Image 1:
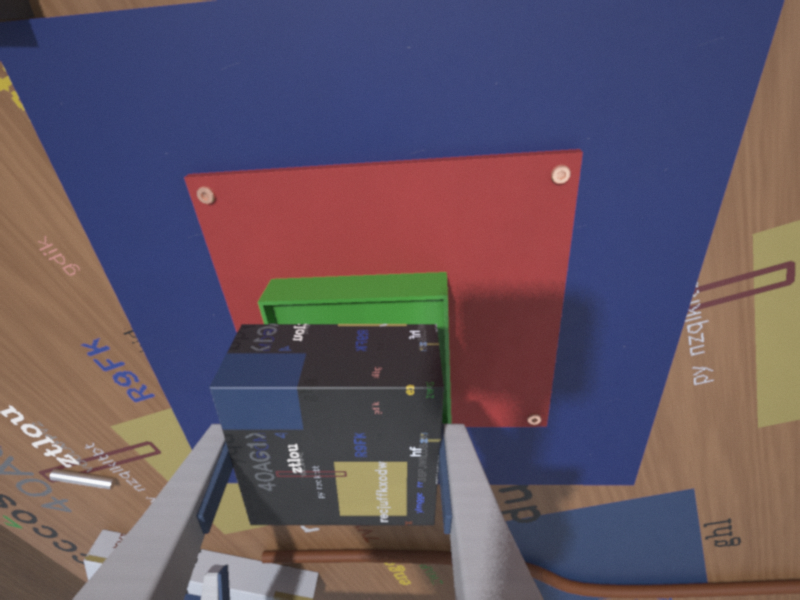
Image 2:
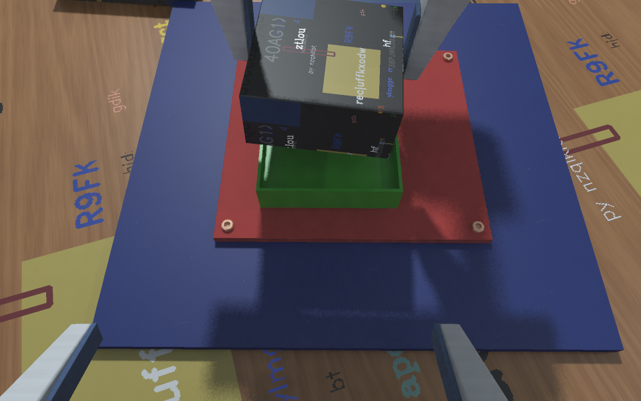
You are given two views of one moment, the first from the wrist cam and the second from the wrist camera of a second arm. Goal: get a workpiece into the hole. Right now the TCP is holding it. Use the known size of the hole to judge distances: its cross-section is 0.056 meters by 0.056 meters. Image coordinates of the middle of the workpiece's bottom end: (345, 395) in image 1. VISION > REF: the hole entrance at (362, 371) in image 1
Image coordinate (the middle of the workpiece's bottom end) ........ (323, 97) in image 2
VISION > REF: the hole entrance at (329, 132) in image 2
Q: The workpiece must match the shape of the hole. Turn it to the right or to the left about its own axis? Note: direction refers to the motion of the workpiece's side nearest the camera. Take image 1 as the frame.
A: Left

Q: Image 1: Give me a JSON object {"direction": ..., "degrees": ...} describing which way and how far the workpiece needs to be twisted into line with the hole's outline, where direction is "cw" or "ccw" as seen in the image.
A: {"direction": "ccw", "degrees": 5}

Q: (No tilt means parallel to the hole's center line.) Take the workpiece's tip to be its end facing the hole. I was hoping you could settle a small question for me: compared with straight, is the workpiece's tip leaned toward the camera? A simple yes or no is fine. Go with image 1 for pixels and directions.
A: No

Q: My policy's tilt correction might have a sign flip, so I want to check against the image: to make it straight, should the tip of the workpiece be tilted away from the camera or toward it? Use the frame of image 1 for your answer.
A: The tip should be tilted toward the camera.

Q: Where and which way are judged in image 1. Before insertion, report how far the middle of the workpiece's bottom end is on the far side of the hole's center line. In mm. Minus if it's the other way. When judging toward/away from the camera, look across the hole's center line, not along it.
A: -3.8

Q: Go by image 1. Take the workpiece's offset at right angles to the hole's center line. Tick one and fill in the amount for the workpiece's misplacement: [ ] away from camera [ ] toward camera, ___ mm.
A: Toward camera, 3.8 mm
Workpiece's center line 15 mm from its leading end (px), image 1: (339, 433)
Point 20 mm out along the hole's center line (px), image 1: (354, 416)
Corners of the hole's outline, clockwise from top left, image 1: (262, 305), (443, 299), (448, 428), (298, 429)
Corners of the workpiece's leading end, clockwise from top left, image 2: (267, 44), (389, 58), (388, 159), (245, 143)
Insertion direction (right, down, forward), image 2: [0.00, 0.47, 0.88]
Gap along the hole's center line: 16.0 mm
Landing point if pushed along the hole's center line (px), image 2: (323, 123)
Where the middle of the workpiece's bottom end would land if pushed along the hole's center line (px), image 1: (353, 360)
